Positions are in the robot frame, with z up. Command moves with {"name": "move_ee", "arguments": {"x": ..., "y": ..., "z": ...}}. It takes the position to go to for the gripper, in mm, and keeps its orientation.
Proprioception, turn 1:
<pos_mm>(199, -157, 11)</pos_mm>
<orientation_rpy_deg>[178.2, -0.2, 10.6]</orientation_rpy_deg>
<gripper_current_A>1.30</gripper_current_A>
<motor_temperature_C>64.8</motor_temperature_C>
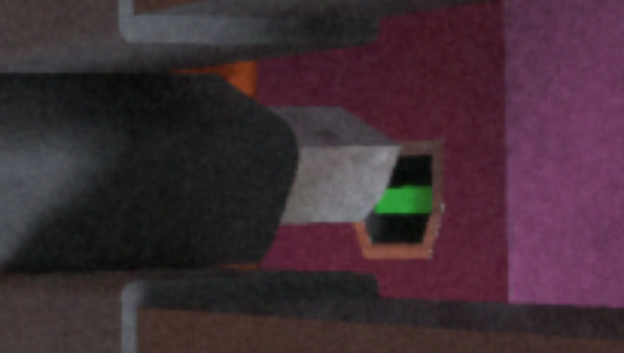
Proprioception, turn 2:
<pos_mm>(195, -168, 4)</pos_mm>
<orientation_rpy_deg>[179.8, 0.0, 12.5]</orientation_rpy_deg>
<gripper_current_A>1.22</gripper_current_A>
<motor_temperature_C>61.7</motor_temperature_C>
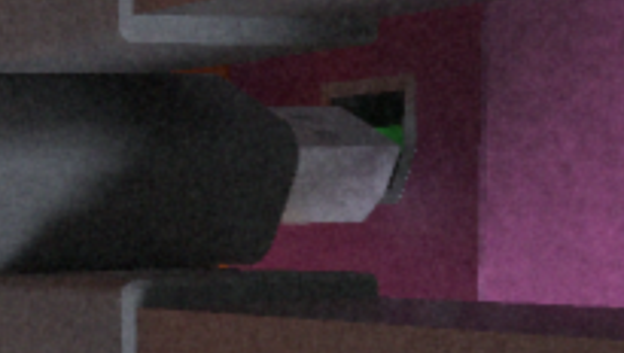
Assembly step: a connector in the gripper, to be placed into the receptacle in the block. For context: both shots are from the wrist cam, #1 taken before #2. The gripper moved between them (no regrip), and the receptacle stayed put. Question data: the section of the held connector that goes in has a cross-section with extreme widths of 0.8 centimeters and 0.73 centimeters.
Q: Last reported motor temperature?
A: 61.7 C

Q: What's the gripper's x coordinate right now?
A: 195
